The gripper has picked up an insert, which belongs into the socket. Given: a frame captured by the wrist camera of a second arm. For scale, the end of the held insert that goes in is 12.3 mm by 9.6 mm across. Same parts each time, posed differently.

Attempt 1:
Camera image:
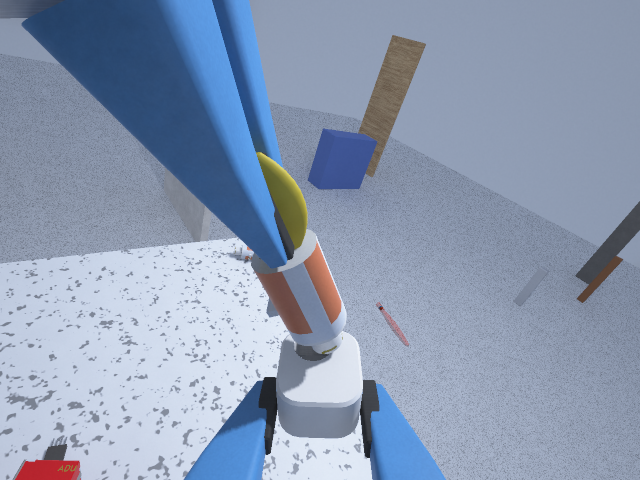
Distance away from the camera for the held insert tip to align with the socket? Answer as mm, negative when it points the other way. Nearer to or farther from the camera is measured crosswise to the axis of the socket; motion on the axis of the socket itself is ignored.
0

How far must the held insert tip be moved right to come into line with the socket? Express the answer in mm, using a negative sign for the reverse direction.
-5

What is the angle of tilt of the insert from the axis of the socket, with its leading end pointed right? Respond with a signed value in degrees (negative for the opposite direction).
19

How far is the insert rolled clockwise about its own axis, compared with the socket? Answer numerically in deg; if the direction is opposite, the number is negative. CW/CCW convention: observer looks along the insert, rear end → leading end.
0

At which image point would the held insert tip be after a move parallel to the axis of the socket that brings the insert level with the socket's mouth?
[327, 344]

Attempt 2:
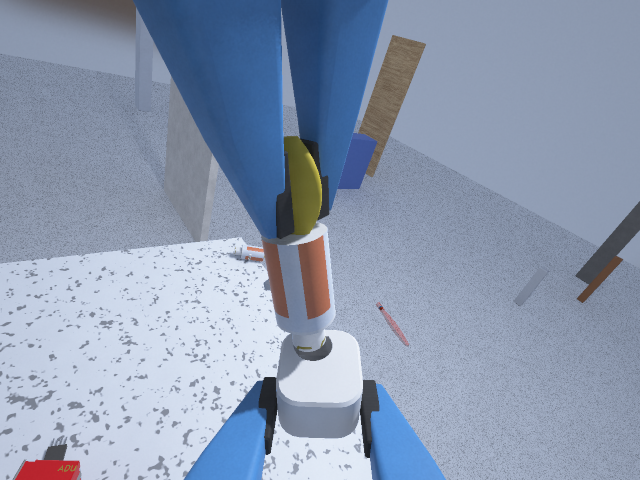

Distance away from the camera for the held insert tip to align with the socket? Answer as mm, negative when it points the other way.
-1

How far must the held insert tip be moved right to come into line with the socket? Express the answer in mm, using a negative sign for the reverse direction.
1

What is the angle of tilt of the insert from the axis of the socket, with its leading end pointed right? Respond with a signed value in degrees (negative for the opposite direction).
6

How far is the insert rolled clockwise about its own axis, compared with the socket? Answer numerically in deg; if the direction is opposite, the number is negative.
28

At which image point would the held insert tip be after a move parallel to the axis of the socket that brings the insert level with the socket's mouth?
[309, 343]

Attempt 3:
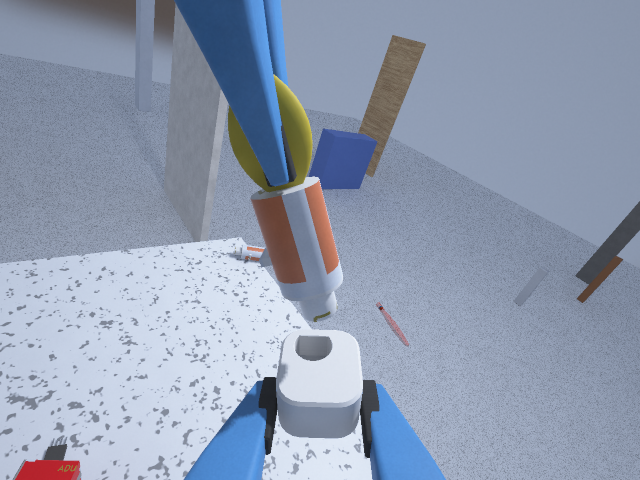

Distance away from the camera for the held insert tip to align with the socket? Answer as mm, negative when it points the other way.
1

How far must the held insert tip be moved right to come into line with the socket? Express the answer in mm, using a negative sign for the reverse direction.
-2

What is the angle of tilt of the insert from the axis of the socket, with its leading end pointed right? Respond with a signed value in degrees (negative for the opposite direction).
15

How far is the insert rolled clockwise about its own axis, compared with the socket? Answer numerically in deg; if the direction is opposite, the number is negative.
0

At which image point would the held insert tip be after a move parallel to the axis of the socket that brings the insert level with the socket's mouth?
[319, 348]

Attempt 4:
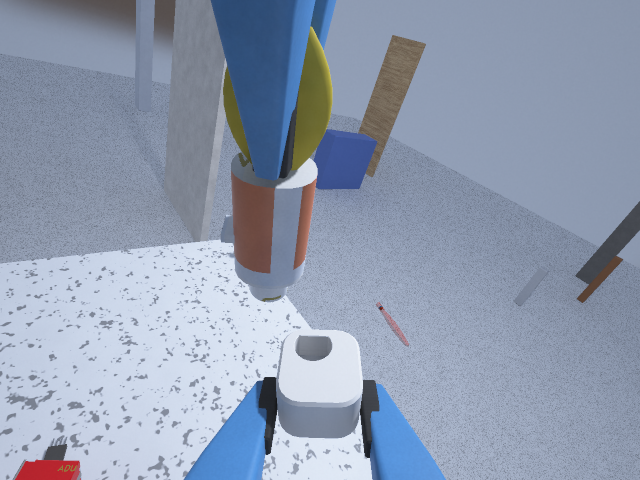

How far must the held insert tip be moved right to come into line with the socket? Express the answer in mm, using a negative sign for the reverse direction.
15

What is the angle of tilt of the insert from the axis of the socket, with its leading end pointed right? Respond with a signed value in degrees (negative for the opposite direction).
-6

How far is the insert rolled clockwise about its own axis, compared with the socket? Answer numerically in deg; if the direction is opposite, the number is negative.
-5

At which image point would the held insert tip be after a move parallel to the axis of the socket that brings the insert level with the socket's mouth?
[273, 347]

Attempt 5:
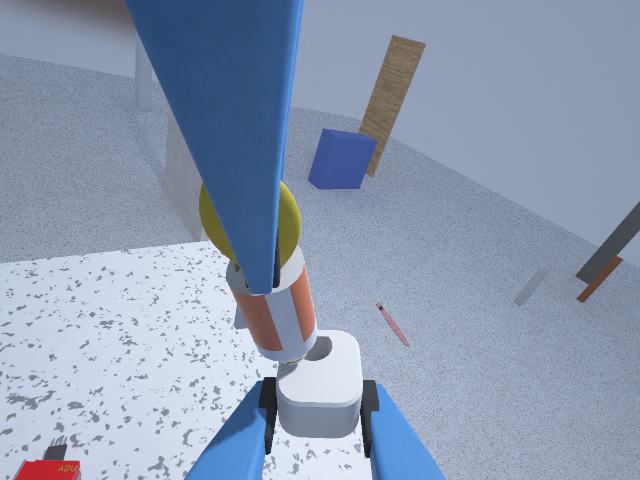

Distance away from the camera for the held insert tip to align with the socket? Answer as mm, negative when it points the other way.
4

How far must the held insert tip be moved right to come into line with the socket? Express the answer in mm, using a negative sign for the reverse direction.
8

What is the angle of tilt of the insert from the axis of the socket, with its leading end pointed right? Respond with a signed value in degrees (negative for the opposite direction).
7

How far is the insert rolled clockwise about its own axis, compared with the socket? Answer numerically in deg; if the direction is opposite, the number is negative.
-4

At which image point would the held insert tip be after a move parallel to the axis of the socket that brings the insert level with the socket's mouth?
[291, 355]

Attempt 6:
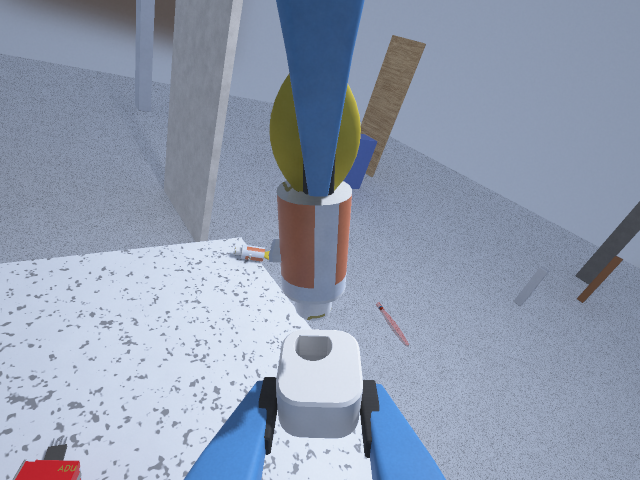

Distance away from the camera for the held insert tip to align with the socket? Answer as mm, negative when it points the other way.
0

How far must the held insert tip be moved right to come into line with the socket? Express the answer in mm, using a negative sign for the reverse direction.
0

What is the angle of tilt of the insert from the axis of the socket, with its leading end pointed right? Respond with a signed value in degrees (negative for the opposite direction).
0

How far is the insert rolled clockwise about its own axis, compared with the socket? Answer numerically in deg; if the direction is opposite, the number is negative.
0

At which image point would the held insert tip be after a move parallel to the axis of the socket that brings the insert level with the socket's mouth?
[313, 345]

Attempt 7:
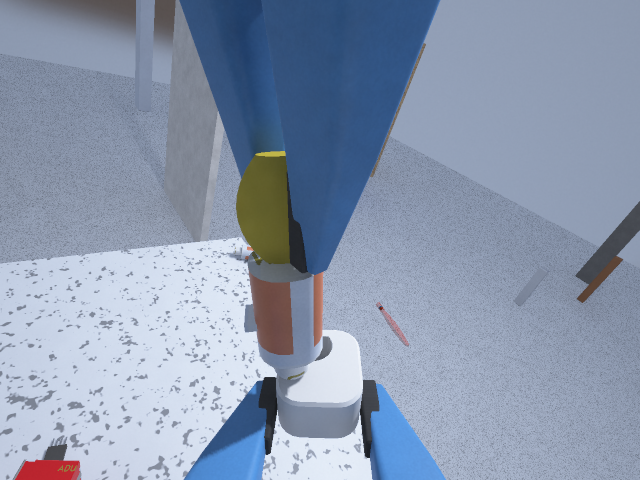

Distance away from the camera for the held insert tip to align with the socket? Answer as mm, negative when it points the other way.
10

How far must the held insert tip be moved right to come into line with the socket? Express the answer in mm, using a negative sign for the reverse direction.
8

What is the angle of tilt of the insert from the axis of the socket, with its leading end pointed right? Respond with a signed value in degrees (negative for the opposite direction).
1

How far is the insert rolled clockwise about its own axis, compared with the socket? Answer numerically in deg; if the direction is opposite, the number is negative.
-9

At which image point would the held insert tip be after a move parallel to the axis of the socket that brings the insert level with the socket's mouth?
[291, 367]

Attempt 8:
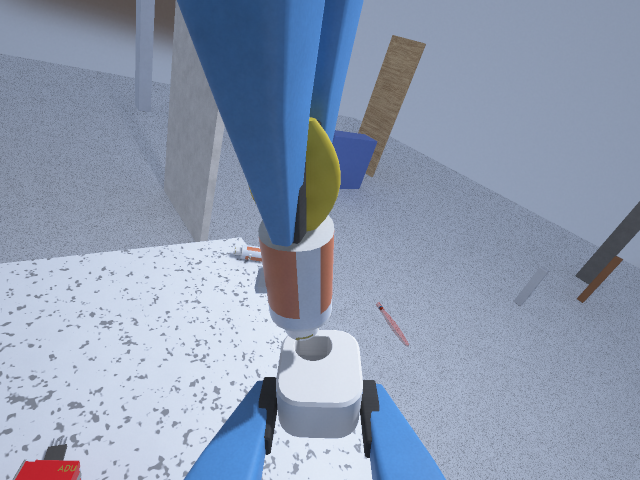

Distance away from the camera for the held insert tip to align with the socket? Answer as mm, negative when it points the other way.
0

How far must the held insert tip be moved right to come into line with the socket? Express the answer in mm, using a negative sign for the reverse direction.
4

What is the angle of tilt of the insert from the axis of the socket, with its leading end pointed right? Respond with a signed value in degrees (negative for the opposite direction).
1

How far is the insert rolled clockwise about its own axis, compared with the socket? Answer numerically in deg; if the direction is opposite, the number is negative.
-1

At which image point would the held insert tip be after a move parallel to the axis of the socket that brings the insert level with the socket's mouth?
[302, 345]
